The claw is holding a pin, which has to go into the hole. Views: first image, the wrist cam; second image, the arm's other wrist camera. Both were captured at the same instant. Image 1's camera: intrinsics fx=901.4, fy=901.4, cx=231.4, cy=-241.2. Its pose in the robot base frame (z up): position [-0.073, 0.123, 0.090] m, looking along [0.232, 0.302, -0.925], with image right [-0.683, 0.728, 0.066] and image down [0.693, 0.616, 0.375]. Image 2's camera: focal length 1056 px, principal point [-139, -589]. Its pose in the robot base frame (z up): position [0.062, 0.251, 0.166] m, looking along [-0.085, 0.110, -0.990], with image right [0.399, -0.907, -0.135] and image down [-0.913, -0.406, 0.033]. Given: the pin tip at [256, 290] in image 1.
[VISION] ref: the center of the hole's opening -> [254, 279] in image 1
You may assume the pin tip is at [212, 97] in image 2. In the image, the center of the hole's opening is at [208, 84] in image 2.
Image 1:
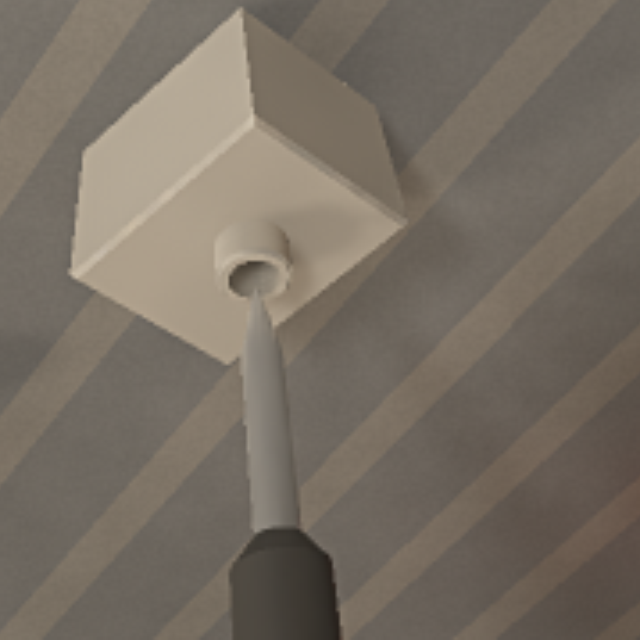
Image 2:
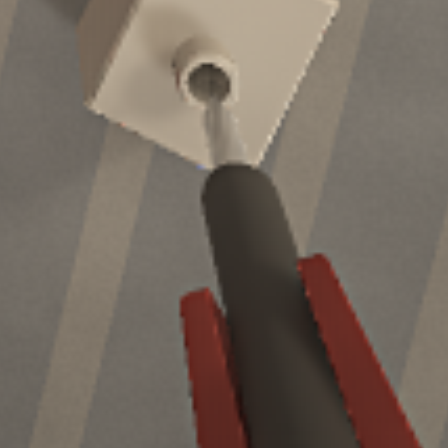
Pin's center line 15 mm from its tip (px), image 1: [271, 459]
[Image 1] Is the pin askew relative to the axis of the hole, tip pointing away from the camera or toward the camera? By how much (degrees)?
Toward, 9°
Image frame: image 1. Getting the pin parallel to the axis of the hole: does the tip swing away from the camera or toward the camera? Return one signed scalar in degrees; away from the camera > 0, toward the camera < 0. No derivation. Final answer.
9
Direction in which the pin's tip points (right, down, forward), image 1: [-0.07, -0.51, 0.86]
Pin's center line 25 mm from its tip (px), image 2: [245, 217]
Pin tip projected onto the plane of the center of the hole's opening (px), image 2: [210, 88]
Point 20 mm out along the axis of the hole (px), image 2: [242, 199]
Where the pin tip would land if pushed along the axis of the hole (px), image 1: [254, 275]
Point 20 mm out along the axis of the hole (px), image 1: [275, 491]
